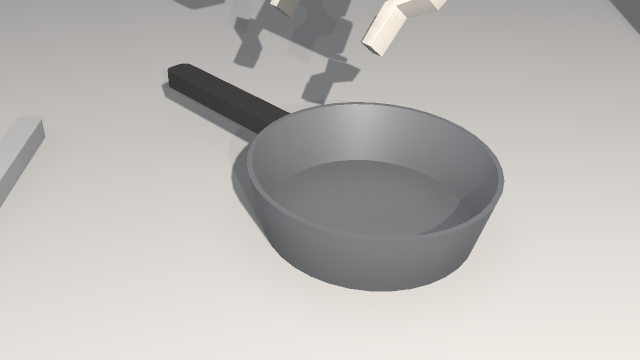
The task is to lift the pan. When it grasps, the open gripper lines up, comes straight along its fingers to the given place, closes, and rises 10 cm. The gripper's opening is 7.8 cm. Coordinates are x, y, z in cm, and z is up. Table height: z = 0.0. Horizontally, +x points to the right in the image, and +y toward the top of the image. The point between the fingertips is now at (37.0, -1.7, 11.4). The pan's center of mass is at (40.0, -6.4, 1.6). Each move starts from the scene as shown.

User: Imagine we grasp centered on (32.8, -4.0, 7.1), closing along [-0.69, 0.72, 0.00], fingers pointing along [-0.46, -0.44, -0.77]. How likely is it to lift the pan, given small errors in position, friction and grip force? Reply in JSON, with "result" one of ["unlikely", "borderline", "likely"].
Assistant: {"result": "unlikely"}

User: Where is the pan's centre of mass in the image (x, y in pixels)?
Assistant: (360, 194)

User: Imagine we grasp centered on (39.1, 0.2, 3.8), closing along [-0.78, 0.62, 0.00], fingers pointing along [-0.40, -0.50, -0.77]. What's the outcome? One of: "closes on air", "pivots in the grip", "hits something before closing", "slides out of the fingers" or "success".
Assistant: pivots in the grip
